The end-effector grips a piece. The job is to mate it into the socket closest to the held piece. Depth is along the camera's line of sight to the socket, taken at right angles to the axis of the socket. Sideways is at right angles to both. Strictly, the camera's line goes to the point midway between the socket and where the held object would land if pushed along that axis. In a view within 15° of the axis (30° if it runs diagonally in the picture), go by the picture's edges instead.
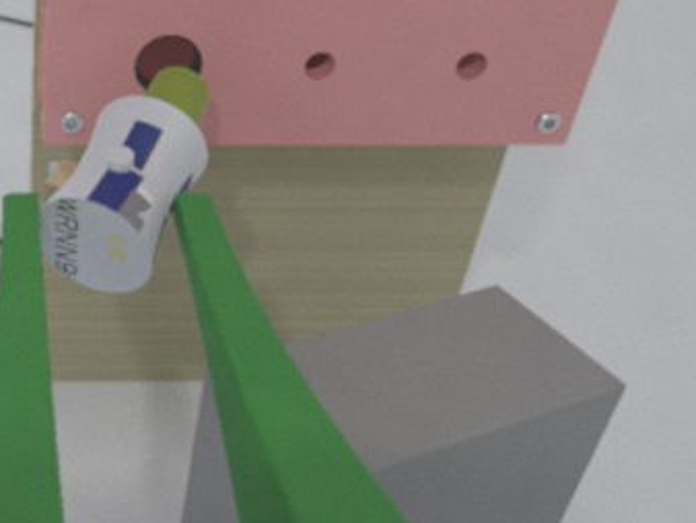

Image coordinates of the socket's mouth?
(168, 66)
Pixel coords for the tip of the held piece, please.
(181, 89)
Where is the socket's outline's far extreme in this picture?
(176, 91)
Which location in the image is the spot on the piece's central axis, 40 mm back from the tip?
(100, 231)
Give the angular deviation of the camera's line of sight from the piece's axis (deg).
42°
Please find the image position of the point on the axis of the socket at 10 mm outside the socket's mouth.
(175, 89)
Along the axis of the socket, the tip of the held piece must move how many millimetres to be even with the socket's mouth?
5.8 mm
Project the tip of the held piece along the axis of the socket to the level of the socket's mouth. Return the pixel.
(177, 75)
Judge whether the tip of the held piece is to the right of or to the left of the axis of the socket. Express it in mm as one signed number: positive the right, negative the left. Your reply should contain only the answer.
+1.0
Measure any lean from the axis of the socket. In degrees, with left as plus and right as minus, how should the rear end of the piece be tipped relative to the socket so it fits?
-30°
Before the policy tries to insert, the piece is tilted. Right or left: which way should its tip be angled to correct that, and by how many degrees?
Left, 30 degrees
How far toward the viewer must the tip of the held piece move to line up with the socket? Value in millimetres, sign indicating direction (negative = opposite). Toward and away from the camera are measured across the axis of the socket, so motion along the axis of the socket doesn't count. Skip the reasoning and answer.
+2.6
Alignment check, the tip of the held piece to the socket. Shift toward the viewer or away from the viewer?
toward
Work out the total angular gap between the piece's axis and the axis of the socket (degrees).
30°
